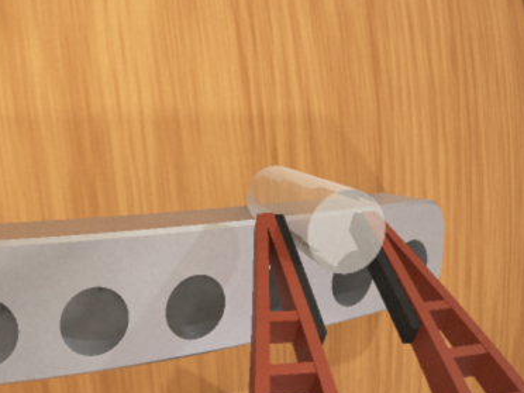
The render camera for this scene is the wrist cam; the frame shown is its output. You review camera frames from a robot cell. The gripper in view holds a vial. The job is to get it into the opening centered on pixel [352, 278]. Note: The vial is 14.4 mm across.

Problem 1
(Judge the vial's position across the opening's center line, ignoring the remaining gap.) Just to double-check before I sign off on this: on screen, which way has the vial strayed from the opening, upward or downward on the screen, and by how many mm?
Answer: Upward, 16.2 mm

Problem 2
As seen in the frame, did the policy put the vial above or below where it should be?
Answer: Above

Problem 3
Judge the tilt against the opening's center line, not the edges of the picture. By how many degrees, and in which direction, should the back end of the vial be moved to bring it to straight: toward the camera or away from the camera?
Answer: 20°, away from the camera

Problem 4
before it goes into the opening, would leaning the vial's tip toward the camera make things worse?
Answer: no

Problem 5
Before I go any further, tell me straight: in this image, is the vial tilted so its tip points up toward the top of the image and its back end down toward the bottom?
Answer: Yes

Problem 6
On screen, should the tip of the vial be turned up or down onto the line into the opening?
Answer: down

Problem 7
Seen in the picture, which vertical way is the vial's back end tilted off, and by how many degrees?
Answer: Down, 7°

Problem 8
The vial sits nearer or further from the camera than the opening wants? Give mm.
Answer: Nearer, 46.8 mm.

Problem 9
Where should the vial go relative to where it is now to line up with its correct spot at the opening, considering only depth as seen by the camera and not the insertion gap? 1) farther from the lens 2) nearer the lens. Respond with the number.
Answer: 1
